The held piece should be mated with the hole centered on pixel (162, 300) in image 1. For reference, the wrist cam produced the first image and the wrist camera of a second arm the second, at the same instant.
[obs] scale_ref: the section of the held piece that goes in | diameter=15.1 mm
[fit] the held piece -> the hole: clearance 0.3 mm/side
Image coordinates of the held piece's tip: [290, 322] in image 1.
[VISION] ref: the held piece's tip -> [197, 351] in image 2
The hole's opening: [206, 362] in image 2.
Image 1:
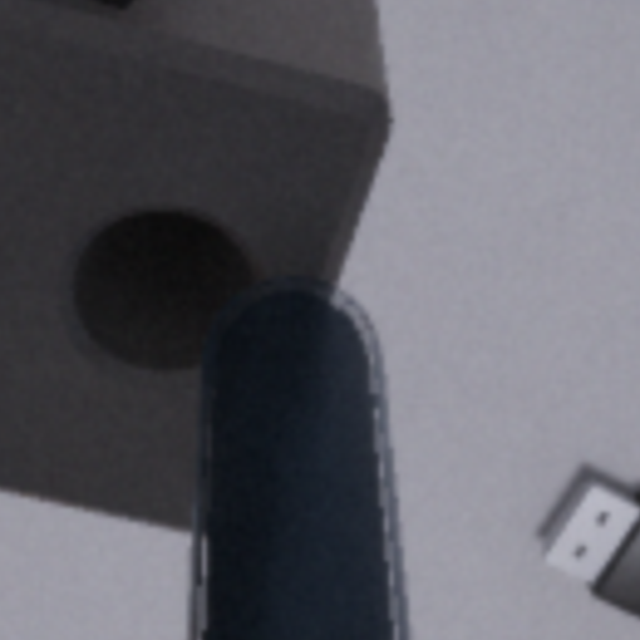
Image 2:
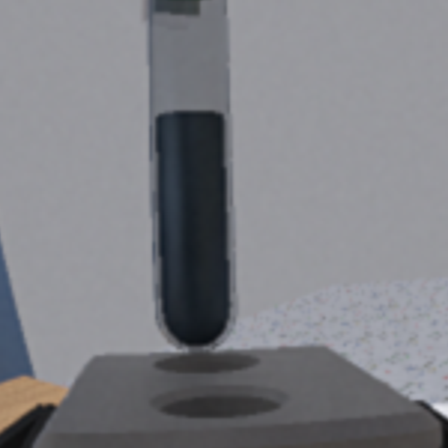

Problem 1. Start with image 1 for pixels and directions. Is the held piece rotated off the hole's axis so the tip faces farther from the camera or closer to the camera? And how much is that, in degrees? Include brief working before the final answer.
If it were straight, the held piece would be seen about 30° from end-on
It's seen about 30° from end-on
Its tail end leans 30 - 30 = 0°
Answer: 0°
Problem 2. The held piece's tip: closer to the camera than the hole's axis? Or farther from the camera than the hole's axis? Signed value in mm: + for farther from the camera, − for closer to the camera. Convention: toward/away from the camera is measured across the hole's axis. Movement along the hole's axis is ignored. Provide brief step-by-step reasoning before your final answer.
Image 1: tip at [290, 322], hole at [162, 300]
Image 2: tip at [197, 351], hole at [206, 362]
Let g be the gap along the axis, d the offset away from image 1's camera, and s the offset to the right in image 1
s ≈ 11.0 mm
In image 1 it looks 0.8 mm out along the axis: 0.49 g + 0.87 d - 0.06 s = 0.8
In image 2 it looks 2.1 mm out along the axis: 0.98 g + 0.05 d + 0.17 s = 2.1
Solving: g = 0.2 mm, d = 1.6 mm
Answer: 1.6
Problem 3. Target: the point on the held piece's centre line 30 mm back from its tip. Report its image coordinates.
[295, 530]
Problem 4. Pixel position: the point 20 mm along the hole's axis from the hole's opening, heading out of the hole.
[151, 429]
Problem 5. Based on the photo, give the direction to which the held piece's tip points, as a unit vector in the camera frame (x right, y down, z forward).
[0.04, -0.60, 0.80]
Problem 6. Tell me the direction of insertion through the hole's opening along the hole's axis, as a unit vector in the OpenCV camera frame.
[0.04, -0.60, 0.80]
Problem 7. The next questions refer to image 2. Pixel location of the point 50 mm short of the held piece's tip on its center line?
[189, 82]
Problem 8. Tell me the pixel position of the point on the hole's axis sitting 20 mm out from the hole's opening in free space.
[202, 244]
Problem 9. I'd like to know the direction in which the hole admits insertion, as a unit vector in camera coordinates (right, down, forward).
[0.03, 1.00, -0.01]
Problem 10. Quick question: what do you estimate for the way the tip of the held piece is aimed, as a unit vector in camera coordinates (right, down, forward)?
[0.03, 1.00, -0.01]
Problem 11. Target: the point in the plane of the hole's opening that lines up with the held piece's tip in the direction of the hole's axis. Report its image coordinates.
[197, 352]
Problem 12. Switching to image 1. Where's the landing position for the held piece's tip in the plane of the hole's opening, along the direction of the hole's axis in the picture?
[290, 321]
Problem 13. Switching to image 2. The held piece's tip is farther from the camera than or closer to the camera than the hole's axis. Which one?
farther
